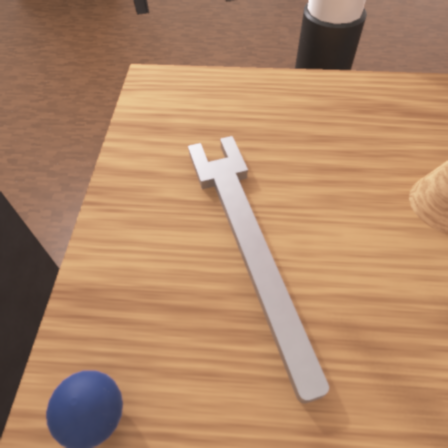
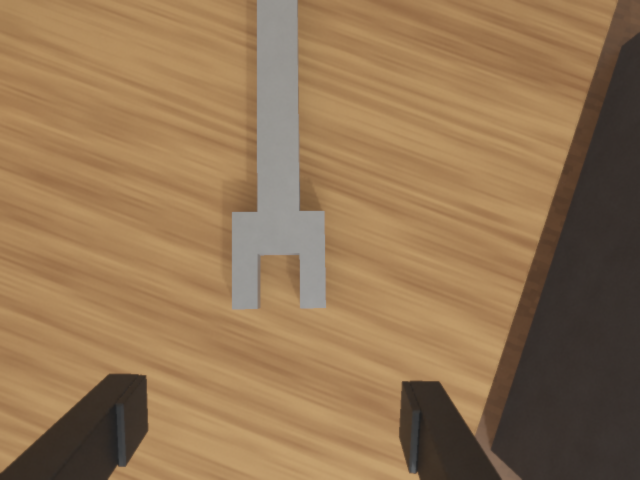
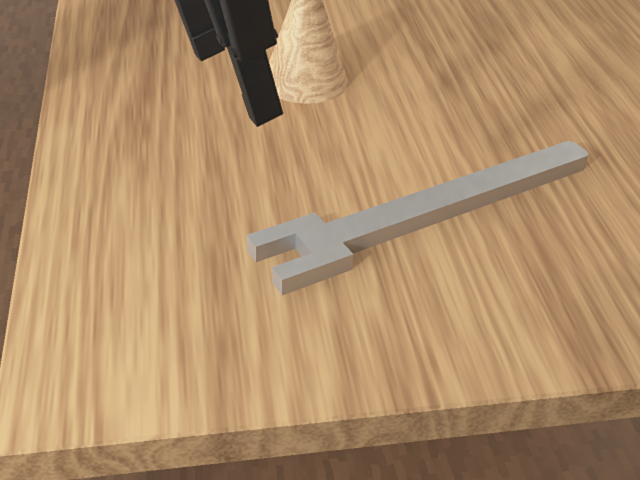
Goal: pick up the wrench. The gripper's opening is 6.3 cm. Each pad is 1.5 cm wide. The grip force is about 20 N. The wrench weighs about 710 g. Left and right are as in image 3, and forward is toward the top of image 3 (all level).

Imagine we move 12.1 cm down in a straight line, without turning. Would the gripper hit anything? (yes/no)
no
